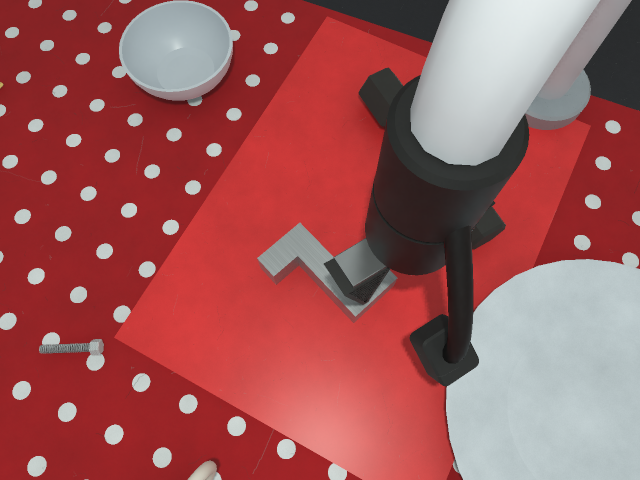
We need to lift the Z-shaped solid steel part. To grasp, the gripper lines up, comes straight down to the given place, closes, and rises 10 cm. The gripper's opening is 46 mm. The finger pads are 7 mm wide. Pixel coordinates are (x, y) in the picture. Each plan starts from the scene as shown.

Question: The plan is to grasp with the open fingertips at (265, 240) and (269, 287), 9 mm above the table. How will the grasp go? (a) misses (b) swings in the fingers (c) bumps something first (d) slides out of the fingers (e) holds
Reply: d

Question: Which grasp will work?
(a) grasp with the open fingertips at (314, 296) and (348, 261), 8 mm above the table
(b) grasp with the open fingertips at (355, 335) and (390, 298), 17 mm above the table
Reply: (a)

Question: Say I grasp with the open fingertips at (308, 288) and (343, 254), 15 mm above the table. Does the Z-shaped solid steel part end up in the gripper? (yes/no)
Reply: yes

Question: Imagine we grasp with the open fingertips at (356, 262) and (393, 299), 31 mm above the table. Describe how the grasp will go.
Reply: The fingers miss it, and close on air.

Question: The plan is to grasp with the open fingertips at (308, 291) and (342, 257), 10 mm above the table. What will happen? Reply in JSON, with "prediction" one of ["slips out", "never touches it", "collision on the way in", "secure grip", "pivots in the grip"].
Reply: {"prediction": "secure grip"}

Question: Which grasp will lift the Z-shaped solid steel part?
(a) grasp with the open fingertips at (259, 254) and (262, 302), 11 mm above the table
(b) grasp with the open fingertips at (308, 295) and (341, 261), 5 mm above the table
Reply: (b)

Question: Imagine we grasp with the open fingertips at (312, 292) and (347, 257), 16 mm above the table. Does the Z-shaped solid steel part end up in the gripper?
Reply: Yes

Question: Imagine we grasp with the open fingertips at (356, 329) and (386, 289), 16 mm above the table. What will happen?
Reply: A finger hits the Z-shaped solid steel part on the way in.

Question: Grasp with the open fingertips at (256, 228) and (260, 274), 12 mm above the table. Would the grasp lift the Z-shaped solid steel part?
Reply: No

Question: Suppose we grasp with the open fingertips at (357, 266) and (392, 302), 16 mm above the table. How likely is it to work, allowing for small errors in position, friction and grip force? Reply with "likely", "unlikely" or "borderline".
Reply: borderline

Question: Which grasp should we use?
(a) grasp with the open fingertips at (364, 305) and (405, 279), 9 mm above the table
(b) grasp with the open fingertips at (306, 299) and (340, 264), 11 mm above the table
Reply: (b)
